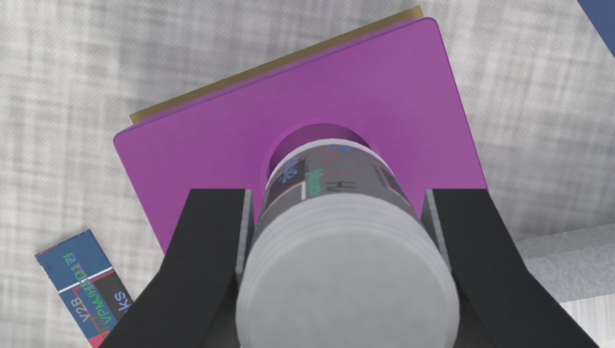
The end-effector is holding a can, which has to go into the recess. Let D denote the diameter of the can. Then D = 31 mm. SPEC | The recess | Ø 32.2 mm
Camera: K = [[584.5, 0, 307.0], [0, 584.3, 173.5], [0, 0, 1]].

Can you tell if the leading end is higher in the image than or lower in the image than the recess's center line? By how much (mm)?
higher, 3 mm

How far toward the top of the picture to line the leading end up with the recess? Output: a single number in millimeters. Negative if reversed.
-3

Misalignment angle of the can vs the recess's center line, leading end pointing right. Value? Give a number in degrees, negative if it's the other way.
0

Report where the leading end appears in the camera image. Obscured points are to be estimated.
(331, 203)

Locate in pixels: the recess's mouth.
(323, 180)

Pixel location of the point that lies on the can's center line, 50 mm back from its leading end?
(345, 303)

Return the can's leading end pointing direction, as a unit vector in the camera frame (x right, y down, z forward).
[0.00, -0.24, 0.97]

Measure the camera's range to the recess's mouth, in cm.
16.5 cm

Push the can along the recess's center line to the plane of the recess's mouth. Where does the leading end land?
(327, 170)

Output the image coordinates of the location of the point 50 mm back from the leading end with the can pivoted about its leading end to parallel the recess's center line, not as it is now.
(345, 303)
